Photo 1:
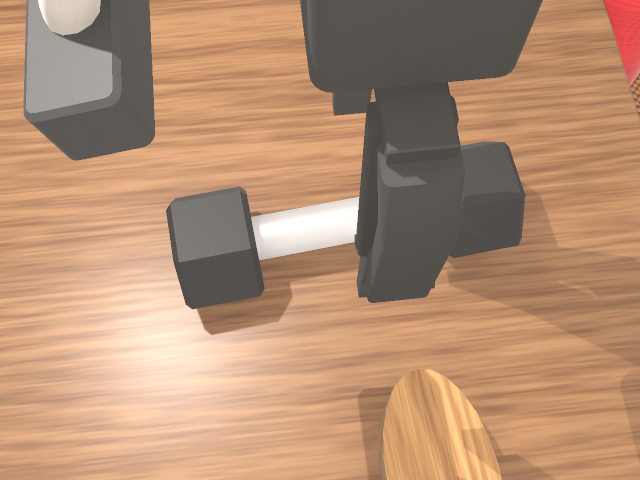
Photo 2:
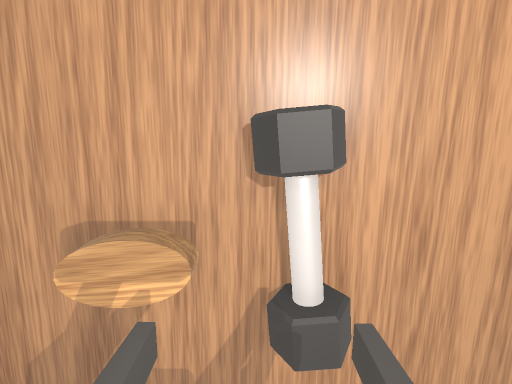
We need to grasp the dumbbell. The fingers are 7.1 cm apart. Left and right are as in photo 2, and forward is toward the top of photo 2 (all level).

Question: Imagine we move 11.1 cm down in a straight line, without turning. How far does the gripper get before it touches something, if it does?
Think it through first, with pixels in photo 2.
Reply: Path of the gripper's tip: [254, 340] to [255, 237]
Height above the table: 14.4 cm to 3.3 cm
After 10.4 cm, a finger hits the dumbbell at [307, 250].
Answer: About 10.4 cm
